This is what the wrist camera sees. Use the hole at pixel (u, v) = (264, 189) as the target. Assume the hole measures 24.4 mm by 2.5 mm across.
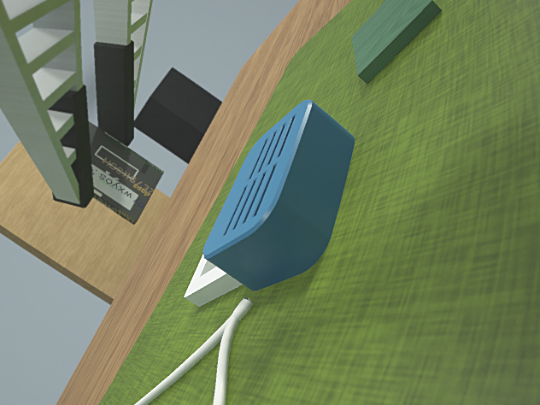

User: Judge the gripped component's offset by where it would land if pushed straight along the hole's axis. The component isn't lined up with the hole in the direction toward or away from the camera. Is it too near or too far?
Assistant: Too near
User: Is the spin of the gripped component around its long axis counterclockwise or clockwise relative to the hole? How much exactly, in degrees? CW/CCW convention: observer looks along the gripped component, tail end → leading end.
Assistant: 15° counterclockwise
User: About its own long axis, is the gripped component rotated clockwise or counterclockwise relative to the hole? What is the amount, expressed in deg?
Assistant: 15° counterclockwise
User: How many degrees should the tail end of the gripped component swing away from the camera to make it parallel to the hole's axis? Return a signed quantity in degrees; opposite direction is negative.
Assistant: 0
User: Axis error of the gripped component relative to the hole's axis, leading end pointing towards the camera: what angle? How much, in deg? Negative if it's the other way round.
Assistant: 0
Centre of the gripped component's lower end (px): [150, 196]
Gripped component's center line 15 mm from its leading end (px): [108, 168]
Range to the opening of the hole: 15.4 cm
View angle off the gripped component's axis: 85°
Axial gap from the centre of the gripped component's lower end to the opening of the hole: 32.0 mm
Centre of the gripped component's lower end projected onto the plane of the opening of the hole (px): [234, 255]
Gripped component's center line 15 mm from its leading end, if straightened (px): [108, 168]
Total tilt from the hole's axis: 0°
